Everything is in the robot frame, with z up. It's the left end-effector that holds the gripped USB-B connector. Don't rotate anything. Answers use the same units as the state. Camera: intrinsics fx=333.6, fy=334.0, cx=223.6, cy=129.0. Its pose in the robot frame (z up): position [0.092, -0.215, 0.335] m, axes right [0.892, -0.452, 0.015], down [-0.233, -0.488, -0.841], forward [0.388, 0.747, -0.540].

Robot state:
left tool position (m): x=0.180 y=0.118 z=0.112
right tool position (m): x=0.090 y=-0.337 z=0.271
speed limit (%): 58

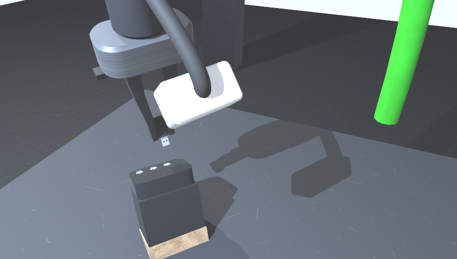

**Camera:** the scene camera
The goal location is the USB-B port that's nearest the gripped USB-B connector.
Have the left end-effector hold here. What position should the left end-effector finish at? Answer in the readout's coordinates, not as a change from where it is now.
x=0.180 y=0.118 z=0.112

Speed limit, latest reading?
58%
